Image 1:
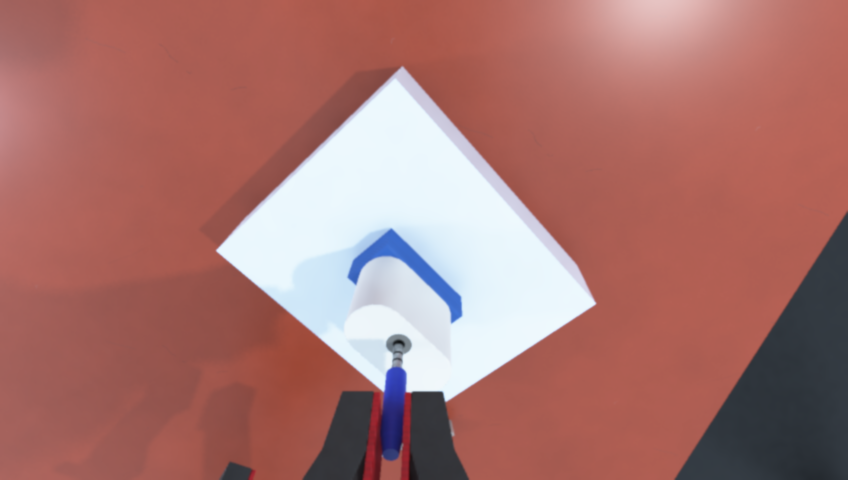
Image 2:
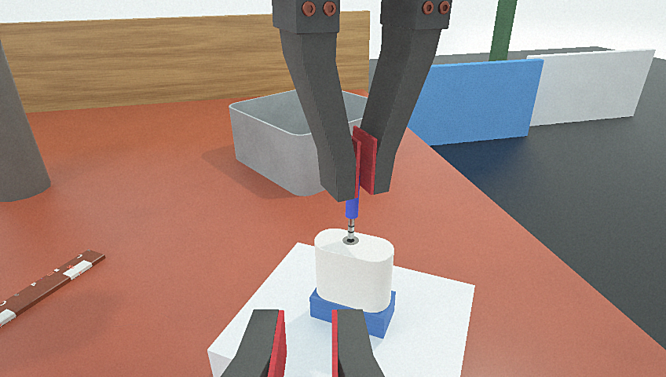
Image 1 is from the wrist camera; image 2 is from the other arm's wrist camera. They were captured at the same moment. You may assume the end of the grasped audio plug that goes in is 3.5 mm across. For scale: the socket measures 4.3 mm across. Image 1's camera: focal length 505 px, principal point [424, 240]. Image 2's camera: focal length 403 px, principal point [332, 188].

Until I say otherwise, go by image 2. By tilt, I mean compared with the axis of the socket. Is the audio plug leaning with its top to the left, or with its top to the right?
Top to the right
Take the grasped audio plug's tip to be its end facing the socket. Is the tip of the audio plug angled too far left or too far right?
Too far left
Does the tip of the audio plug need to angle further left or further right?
Further right
